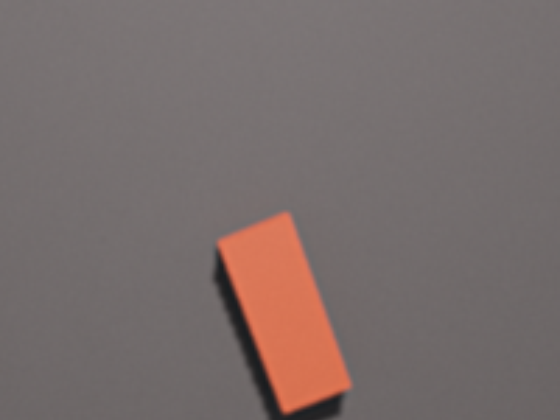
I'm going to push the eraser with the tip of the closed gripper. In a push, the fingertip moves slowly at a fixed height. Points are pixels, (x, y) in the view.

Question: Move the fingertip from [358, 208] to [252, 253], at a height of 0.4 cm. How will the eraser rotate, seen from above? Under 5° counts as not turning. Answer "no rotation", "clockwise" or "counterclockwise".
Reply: counterclockwise

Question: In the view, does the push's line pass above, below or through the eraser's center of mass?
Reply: Above it

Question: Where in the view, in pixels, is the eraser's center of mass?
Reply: [284, 314]

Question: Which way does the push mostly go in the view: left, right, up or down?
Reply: left
